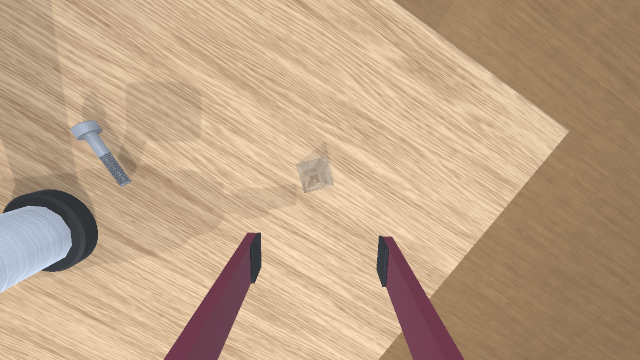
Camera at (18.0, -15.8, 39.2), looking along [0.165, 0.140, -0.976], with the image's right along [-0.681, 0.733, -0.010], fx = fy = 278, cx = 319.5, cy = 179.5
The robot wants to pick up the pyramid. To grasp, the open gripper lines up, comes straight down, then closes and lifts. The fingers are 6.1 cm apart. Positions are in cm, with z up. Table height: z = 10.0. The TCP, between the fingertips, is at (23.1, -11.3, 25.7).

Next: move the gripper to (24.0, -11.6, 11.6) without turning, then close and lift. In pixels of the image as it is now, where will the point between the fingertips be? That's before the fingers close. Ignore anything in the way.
(313, 190)

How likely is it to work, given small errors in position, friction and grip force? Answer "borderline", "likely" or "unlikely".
borderline
